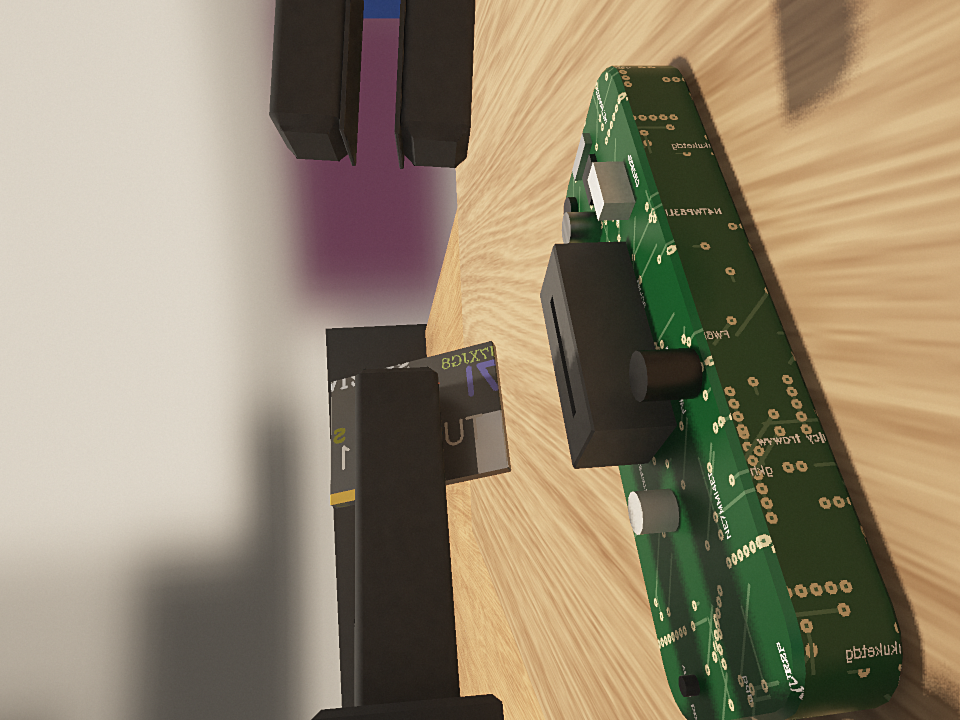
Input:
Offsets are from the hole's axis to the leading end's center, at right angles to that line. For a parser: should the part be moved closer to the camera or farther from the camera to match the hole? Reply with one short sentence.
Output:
It should be moved farther from the camera.
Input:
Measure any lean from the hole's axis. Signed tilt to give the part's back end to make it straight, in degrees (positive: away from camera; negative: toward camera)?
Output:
-21.3°
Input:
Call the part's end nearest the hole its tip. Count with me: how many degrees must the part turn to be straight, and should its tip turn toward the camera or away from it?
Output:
21.3 degrees, away from the camera.
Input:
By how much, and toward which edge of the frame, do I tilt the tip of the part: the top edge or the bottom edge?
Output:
10.1° toward the bottom edge
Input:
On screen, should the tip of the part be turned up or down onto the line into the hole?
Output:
down
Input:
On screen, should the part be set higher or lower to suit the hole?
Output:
higher
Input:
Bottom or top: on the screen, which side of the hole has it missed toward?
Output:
bottom
